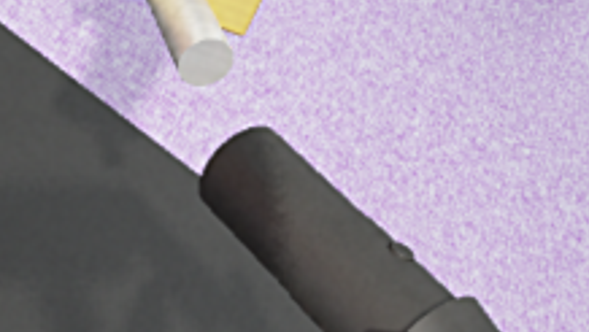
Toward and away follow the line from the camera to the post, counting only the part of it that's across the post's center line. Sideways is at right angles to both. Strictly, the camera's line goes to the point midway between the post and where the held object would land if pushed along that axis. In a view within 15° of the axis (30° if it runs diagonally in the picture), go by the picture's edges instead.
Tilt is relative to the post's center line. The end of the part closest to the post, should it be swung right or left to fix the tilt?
It should be swung right.
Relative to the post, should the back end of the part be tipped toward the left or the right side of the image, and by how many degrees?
Toward the left side, 17 degrees
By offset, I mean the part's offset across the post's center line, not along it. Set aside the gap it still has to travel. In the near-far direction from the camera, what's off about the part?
It's too far from the camera.
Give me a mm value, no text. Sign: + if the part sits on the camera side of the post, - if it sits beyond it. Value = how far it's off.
-3.8
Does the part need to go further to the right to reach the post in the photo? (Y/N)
Y
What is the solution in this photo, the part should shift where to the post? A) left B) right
B
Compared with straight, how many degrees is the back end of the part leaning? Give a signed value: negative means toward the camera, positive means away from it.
+10°
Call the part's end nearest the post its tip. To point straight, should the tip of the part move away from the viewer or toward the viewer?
away
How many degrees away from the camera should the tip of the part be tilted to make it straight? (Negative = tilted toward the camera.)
10°
